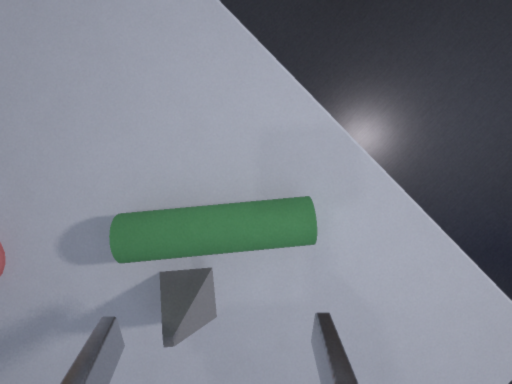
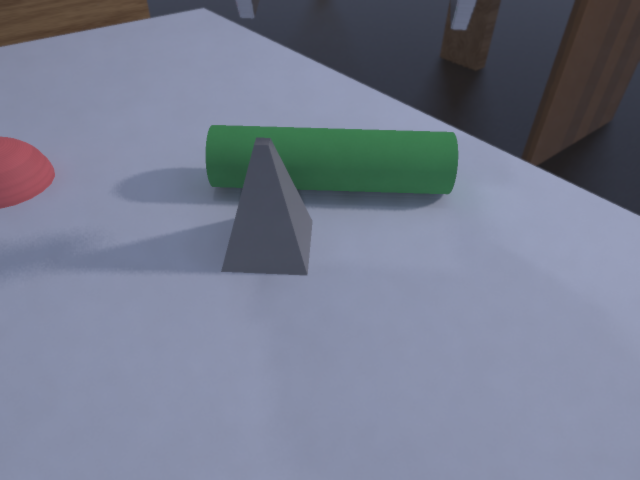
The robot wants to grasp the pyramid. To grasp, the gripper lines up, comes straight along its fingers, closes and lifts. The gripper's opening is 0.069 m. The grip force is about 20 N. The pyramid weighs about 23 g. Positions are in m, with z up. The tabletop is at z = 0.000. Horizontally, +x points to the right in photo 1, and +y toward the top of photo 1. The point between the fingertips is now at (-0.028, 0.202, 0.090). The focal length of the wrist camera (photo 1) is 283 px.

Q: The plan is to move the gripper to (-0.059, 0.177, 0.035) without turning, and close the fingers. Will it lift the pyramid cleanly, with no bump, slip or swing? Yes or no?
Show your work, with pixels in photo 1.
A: Open fingertips: (111, 316) and (235, 314)
Their height above the table: 0.035 m
Way in: clear.
The fingers overlap it by 0.018 m from their tips.
Width at the pads: 0.015 m
Once gripped, the pads press on it about 15° from head-on.
Weight: about 23 g
Center of mass: (183, 305)
The pads can hold that.
Answer: Yes
